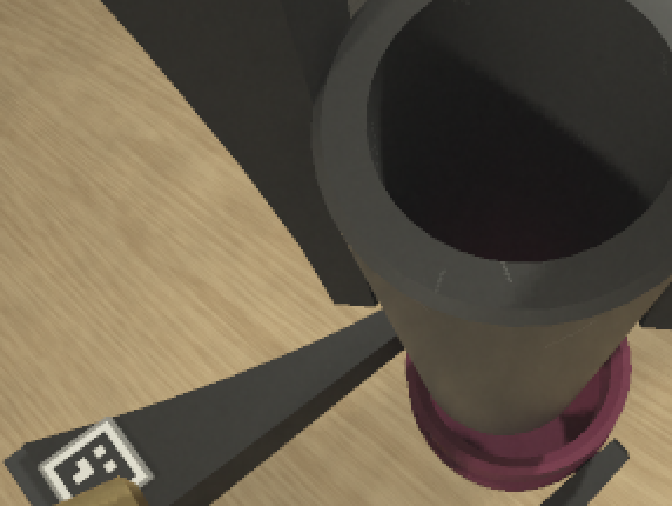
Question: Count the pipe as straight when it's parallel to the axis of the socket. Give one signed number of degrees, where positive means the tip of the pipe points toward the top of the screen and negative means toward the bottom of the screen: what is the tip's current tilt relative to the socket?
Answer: 2
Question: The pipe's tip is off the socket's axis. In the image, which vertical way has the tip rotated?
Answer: Up
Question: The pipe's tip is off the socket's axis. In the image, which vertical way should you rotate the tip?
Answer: Down
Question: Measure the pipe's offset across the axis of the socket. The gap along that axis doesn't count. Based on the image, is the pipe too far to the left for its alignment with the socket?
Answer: Yes
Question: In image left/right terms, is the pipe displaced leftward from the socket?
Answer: Yes
